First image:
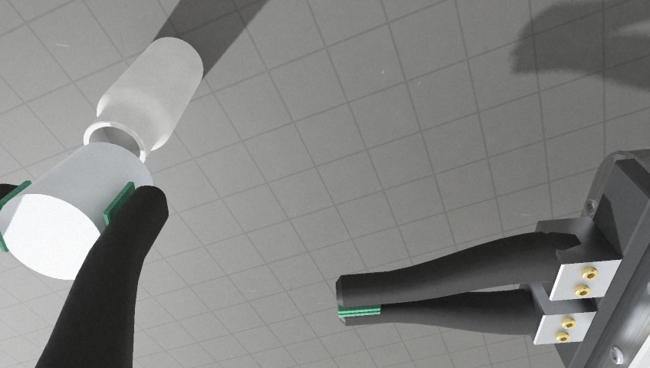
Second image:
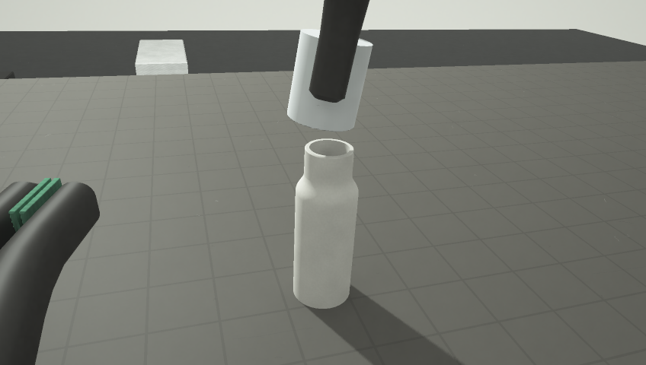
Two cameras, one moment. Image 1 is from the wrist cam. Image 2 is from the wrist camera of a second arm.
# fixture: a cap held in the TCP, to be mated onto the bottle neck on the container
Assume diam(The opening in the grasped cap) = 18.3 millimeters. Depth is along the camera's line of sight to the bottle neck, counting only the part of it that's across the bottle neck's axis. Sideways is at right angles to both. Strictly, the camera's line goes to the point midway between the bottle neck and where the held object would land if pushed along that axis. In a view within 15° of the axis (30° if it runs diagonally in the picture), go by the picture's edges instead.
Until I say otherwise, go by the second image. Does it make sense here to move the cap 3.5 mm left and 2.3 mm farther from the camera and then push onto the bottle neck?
No. That move goes the wrong way. Swing the cap's rear end 8° left and 3° closer to the camera, pivoting on its leading end. Shift the cap 3.5 mm right and 2.3 mm farther from the camera. Then guide it straight on.
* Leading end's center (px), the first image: [112, 180]
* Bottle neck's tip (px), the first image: [114, 148]
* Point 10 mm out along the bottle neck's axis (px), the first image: [100, 168]
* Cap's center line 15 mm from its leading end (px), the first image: [81, 210]
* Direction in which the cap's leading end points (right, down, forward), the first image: [0.05, -0.48, 0.87]
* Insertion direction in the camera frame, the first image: [-0.01, -0.60, 0.80]
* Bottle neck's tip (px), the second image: [329, 147]
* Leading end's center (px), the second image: [320, 119]
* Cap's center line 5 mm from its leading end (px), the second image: [323, 104]
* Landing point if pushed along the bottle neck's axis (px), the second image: [319, 149]
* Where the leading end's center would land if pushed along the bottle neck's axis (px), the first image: [126, 158]
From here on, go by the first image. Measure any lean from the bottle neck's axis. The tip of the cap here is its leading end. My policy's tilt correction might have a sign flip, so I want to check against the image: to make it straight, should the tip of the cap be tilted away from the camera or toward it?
The tip should be tilted toward the camera.
